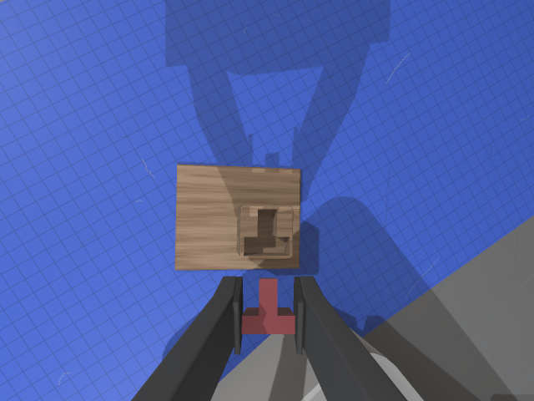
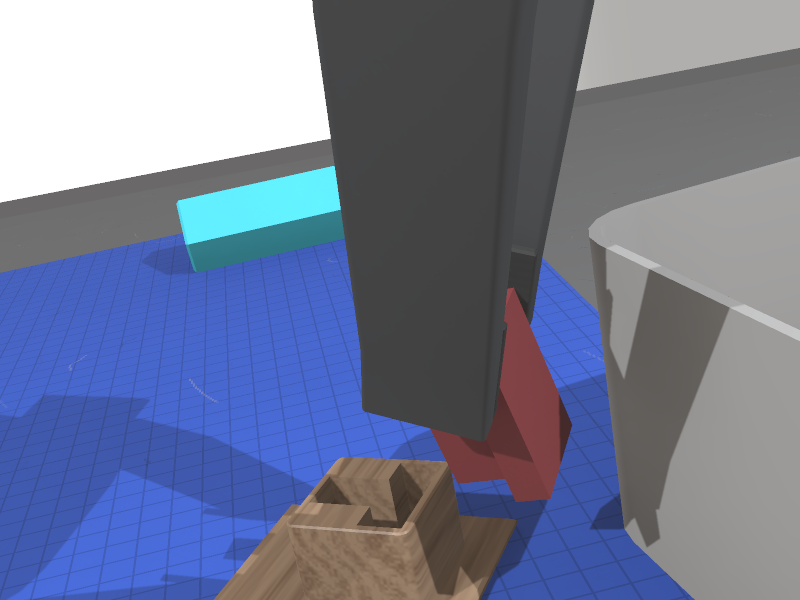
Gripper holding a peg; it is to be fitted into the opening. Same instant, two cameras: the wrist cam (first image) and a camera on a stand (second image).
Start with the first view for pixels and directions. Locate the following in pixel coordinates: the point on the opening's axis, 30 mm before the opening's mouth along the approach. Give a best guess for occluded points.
(279, 237)

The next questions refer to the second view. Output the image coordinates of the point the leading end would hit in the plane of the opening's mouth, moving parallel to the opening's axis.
(517, 502)

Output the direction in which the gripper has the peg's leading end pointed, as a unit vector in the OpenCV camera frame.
[0.40, 0.82, 0.42]

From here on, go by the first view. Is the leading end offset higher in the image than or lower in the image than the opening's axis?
Lower

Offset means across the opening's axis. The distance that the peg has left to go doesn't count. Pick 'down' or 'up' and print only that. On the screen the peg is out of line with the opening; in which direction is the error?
down

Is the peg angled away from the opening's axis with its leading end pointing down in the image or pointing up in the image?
Down

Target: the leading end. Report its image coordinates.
(268, 299)

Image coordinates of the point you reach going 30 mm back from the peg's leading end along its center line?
(268, 305)

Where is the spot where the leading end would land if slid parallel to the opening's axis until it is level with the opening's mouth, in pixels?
(265, 295)

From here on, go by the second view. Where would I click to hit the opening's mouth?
(370, 492)

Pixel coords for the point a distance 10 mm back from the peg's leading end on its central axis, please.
(493, 428)

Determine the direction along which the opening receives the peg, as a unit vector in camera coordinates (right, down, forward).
[0.18, 0.92, 0.35]

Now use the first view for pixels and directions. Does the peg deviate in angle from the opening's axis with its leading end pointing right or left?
Right

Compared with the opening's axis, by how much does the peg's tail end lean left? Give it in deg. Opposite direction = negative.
10

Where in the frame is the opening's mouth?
(267, 232)

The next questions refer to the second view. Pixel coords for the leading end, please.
(511, 465)

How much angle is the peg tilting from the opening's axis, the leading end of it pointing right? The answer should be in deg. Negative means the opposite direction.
14

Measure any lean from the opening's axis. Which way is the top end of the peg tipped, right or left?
It's tipped left.

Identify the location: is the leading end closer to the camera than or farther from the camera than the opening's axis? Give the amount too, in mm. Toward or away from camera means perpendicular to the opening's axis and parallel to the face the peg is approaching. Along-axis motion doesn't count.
Closer, 15.2 mm

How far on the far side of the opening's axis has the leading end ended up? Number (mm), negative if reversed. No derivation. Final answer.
-15.2

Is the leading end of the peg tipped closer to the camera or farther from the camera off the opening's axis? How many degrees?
Farther, 5°

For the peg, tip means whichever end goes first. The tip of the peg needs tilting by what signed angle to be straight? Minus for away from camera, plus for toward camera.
+5°
